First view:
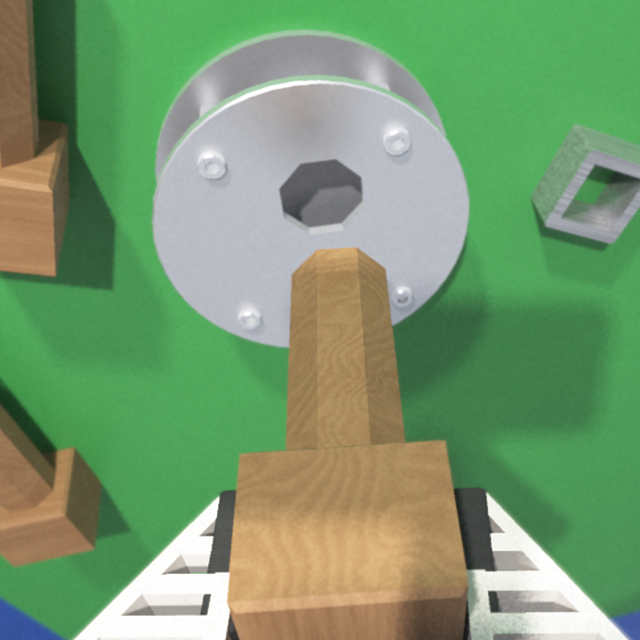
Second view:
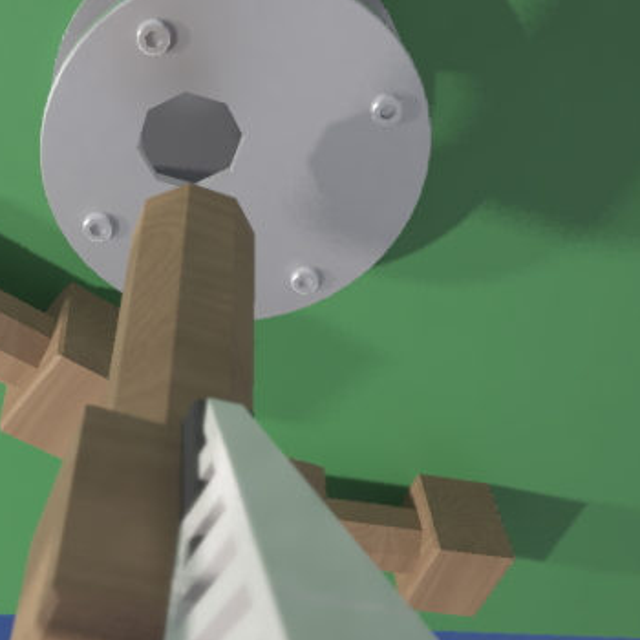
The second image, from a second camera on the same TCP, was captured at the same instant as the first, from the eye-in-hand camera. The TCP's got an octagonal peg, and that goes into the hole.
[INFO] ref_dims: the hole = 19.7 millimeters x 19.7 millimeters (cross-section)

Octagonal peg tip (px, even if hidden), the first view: (339, 284)
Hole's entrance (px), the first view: (322, 198)
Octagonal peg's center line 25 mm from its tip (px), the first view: (343, 366)
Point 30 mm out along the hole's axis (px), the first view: (338, 278)
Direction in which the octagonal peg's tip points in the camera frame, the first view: [-0.07, -0.72, 0.69]
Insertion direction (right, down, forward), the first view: [-0.17, -0.74, 0.65]
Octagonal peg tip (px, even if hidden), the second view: (193, 231)
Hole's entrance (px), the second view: (190, 143)
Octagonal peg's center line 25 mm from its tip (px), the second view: (184, 332)
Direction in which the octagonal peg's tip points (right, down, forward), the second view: [0.04, -0.71, 0.70]
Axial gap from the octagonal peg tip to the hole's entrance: 3.19 cm
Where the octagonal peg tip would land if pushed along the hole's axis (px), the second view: (190, 143)
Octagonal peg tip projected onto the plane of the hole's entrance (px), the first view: (322, 198)

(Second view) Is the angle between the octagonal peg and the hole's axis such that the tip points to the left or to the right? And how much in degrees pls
4.6° right

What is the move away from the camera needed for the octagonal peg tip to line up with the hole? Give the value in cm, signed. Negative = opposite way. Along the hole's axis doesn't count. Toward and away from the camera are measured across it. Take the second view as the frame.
0.00

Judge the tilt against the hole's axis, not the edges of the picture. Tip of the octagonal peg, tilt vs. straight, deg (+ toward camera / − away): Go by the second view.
4.4°

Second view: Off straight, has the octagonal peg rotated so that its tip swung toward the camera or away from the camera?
Toward the camera

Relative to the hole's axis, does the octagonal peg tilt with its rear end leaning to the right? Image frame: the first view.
No

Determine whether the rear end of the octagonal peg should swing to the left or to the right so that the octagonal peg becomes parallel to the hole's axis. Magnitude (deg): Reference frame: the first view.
5.5° right
